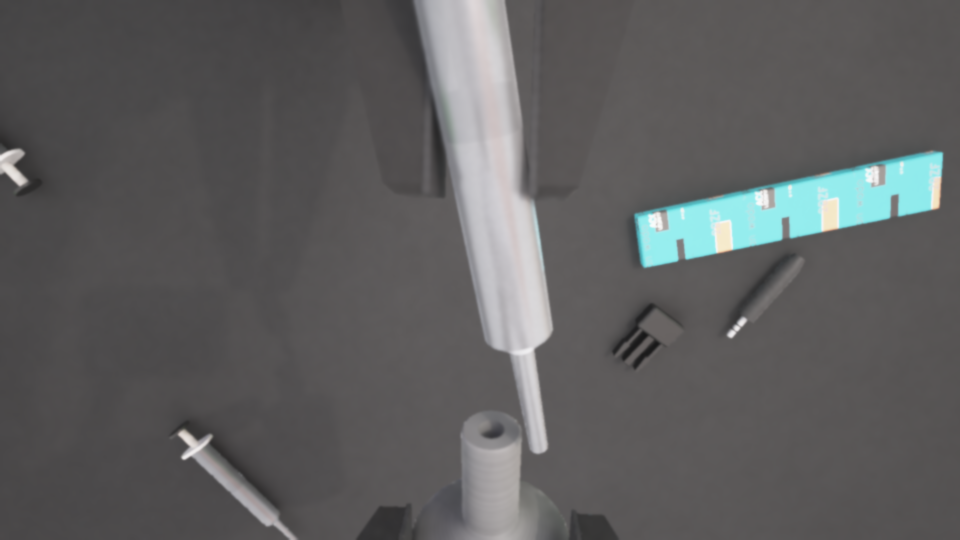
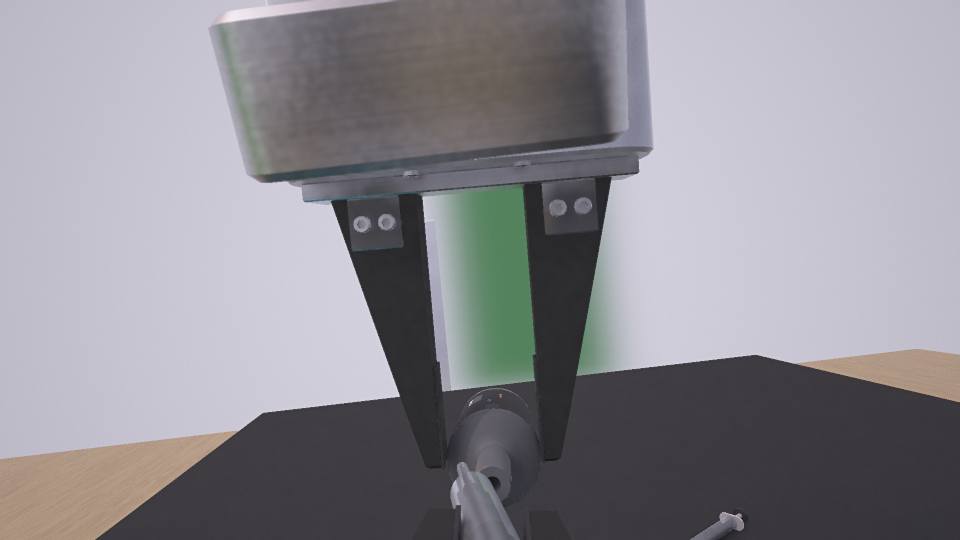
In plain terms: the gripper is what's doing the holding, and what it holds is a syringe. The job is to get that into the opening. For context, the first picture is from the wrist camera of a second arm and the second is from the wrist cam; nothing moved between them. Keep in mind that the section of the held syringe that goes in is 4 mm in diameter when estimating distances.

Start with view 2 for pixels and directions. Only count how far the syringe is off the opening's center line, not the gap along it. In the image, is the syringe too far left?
Yes

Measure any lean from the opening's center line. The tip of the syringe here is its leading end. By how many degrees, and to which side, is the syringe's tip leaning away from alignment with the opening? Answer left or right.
10.2 degrees, left

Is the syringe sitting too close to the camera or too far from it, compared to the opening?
Too close

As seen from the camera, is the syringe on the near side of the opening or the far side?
near

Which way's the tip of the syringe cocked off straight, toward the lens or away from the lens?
Away

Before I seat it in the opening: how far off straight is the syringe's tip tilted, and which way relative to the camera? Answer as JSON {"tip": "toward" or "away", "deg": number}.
{"tip": "away", "deg": 2.1}
